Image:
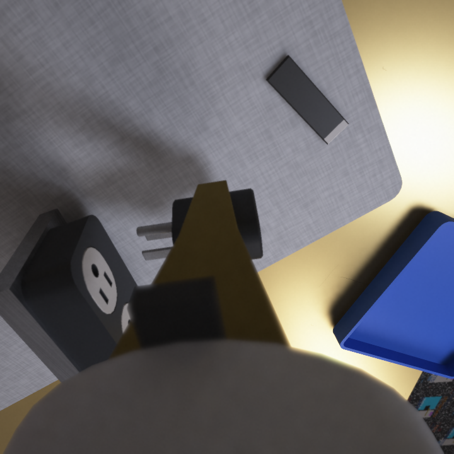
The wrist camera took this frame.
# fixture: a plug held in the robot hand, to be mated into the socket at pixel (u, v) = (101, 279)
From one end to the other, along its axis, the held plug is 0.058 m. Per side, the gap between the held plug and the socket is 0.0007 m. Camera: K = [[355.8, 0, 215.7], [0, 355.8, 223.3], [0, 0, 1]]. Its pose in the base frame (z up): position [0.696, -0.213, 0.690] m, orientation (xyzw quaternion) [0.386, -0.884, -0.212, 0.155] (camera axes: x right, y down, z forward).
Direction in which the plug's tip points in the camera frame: [-0.99, 0.14, 0.07]
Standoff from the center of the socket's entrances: 23 mm
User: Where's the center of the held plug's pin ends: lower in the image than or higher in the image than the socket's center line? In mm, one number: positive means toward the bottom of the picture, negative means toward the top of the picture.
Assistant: -12
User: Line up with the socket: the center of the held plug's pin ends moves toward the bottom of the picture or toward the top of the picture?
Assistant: Down
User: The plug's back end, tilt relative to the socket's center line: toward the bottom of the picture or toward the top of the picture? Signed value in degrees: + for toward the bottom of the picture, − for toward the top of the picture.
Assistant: 11
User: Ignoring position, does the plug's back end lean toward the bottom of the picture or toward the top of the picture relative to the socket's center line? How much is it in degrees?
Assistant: Down, 11°
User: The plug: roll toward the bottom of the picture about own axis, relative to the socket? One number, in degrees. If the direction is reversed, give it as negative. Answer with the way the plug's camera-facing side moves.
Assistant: 17
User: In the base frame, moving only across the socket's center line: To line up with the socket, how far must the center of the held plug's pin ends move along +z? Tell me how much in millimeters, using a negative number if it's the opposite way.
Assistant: 13
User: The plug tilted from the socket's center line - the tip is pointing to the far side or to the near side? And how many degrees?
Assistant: Far side, 1°
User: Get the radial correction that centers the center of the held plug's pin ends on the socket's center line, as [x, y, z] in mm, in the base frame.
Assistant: [-6.2, 2.6, 12.6]
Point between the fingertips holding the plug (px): [219, 223]
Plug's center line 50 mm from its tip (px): [241, 224]
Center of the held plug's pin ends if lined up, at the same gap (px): [145, 264]
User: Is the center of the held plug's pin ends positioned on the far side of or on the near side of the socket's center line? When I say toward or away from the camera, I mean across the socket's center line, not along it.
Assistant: Far side
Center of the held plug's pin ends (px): [141, 239]
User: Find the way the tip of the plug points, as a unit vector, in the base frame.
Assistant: [0.52, 0.85, -0.10]
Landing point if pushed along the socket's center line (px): [99, 254]
